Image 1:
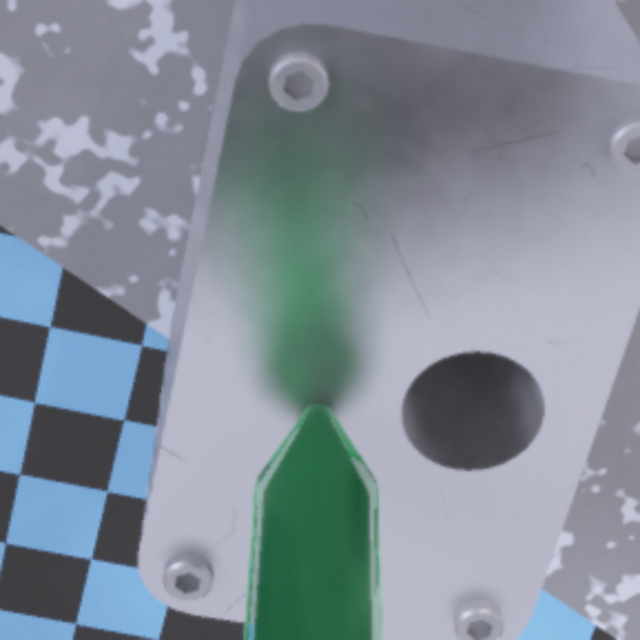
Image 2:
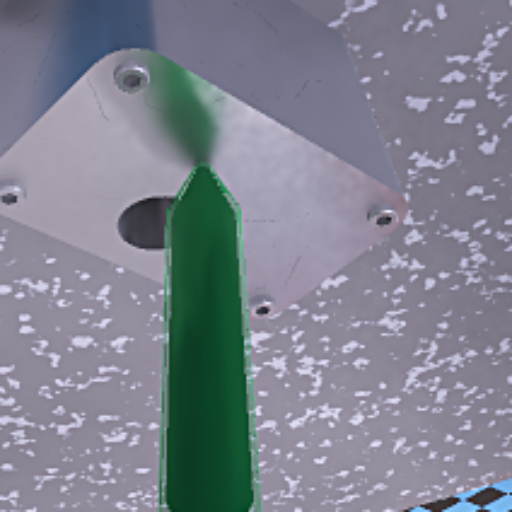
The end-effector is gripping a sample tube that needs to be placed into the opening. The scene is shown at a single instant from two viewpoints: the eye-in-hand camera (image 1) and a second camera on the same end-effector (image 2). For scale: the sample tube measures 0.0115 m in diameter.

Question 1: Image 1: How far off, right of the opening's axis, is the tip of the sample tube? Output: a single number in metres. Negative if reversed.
-0.0152
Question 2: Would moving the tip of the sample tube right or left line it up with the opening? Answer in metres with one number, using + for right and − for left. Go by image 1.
0.0152
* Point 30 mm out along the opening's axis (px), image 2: (173, 393)
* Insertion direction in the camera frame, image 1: [0.00, -0.40, 0.92]
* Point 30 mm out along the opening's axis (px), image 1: (516, 638)
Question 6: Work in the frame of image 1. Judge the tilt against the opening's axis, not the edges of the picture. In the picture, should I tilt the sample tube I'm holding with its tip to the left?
Yes
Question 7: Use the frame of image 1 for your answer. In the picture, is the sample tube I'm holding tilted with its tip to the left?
No
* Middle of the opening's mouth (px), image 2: (158, 223)
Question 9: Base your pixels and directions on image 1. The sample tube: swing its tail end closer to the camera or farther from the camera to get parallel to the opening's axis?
Closer
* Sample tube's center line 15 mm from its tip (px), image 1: (315, 533)
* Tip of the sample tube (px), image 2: (203, 168)
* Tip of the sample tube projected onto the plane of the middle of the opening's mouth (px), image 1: (318, 412)
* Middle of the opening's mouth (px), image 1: (473, 412)
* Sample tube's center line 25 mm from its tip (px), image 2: (205, 295)
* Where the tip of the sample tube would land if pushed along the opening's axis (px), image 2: (202, 167)
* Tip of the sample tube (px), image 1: (318, 414)
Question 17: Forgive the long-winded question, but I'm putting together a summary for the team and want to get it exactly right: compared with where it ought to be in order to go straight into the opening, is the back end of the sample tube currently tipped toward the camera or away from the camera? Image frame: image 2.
Toward
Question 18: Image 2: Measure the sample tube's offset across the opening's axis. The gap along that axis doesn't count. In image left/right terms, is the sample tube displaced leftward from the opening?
No
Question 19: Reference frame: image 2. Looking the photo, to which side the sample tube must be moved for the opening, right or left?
Left
